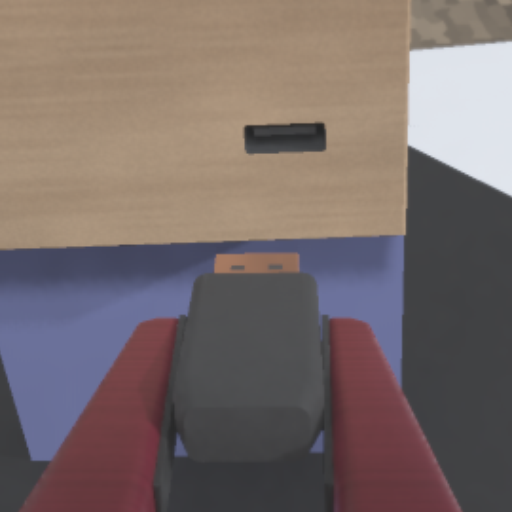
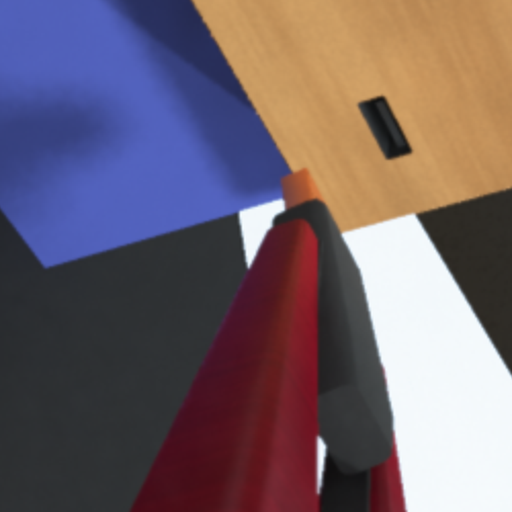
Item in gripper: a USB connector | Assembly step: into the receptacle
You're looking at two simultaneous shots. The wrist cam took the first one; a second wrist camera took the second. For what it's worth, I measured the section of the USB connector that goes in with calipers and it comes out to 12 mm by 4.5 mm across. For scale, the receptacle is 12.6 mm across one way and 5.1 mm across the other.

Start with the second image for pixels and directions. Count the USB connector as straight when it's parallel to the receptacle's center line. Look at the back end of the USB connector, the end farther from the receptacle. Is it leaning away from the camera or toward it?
Toward it
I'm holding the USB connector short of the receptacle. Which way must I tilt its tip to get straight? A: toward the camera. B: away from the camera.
A
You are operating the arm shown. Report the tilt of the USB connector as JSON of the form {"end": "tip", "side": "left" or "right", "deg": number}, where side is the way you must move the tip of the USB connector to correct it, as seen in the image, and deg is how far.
{"end": "tip", "side": "right", "deg": 14}
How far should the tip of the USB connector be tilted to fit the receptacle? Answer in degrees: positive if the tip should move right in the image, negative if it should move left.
+14°
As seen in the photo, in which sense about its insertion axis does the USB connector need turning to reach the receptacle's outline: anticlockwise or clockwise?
anticlockwise
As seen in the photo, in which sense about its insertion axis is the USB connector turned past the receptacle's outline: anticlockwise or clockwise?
clockwise
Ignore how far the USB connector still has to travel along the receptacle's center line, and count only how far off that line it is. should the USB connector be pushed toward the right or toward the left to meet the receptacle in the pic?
toward the right
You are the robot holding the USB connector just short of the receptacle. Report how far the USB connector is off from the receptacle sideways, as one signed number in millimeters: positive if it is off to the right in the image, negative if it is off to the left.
-9.4 mm
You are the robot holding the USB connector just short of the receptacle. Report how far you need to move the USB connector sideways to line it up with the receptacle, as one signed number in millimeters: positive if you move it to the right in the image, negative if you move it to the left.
+9.4 mm
